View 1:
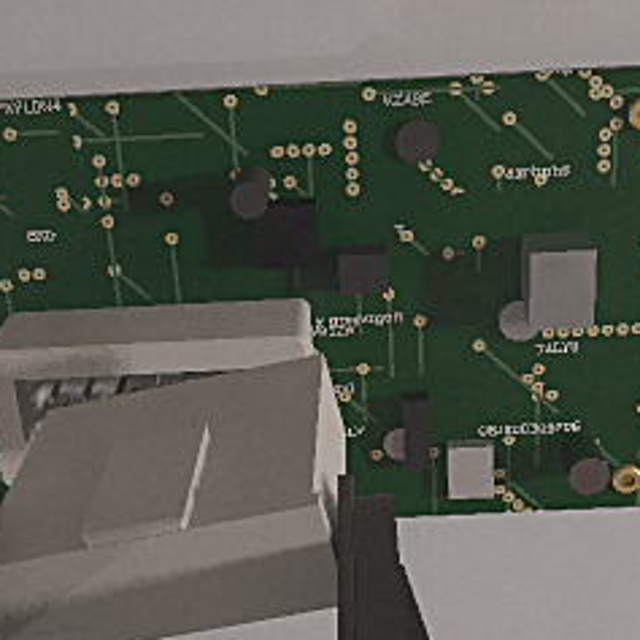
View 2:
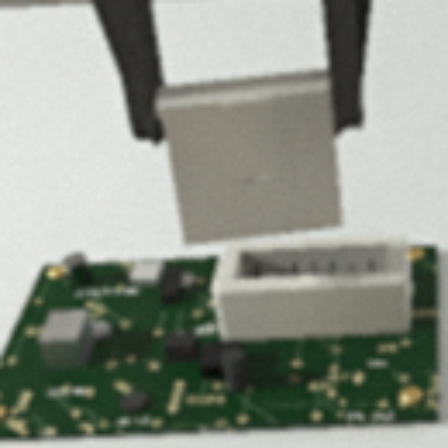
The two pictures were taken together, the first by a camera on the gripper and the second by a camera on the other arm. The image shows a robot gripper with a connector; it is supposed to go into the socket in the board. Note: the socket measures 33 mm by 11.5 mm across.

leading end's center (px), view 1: [198, 421]
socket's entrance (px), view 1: [150, 415]
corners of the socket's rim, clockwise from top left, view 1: [13, 380], [276, 367], [283, 448], [28, 460]
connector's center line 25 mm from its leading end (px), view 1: [163, 556]
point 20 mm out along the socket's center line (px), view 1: [121, 497]
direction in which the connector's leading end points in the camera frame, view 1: [0.01, -0.45, 0.89]
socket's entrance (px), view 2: [311, 261]
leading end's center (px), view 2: [262, 225]
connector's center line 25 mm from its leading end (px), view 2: [248, 111]
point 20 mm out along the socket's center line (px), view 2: [300, 179]
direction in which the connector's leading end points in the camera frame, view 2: [0.05, 0.83, 0.56]
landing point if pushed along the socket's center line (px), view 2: [271, 276]
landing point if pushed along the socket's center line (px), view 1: [210, 374]

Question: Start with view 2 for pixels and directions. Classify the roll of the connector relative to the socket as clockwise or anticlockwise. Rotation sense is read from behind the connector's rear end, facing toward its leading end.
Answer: anticlockwise

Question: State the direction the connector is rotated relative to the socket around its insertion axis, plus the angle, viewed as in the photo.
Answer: counterclockwise, 10°

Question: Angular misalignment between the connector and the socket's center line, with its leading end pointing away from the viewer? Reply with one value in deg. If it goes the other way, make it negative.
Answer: -3

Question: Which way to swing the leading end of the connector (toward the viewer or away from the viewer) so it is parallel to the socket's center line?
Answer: away

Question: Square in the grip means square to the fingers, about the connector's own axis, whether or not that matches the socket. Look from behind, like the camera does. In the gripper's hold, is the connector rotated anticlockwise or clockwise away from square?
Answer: It's rotated anticlockwise by 10 degrees.

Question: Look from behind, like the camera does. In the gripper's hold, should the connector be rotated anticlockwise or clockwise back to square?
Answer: It should be rotated clockwise by 10 degrees.

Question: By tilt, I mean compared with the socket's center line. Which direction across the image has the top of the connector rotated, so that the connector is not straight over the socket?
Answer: Right

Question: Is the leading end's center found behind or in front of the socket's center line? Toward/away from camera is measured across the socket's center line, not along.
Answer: in front

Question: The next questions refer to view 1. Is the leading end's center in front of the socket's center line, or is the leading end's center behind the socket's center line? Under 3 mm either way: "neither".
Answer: in front
